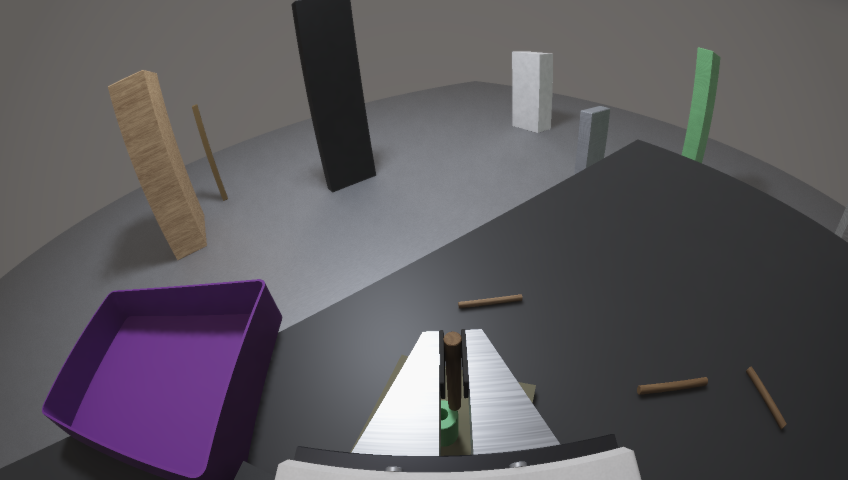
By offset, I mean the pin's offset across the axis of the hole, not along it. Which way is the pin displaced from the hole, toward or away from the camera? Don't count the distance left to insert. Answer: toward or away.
away
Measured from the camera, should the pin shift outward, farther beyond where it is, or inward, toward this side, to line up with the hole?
Inward
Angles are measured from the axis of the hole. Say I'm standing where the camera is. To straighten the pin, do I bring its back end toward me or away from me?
Away
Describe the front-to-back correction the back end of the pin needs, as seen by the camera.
Leaning away from the camera
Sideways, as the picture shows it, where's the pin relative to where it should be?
Too far right
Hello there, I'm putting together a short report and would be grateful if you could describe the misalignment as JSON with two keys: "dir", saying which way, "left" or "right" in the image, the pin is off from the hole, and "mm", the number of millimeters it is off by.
{"dir": "right", "mm": 7.3}
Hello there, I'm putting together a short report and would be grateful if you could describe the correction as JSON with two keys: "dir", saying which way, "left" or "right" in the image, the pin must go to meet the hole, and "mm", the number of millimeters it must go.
{"dir": "left", "mm": 7.3}
